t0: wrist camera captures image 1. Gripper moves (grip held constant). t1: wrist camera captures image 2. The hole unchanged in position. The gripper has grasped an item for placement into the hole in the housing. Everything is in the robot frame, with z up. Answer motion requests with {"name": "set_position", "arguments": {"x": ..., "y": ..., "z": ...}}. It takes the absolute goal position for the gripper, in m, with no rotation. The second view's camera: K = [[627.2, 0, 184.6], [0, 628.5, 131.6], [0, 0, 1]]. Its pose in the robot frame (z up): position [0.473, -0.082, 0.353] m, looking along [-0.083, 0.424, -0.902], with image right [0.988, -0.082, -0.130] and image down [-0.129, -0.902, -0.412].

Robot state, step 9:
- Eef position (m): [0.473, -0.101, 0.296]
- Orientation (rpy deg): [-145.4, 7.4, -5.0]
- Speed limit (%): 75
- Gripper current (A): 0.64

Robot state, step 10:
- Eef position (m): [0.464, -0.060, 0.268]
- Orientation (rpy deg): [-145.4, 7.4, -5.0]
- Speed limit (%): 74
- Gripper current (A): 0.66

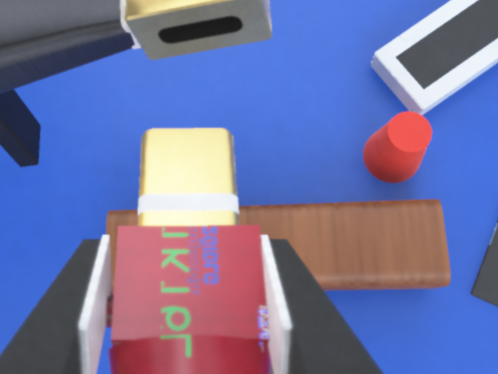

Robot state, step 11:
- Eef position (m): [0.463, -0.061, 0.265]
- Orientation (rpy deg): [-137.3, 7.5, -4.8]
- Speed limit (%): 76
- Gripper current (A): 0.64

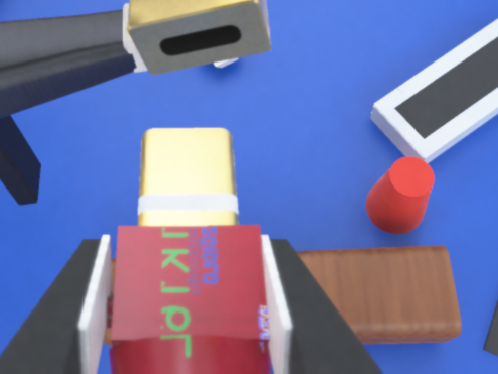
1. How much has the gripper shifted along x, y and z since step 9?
[-0.010, 0.040, -0.031]
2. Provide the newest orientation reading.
[-137.3, 7.5, -4.8]
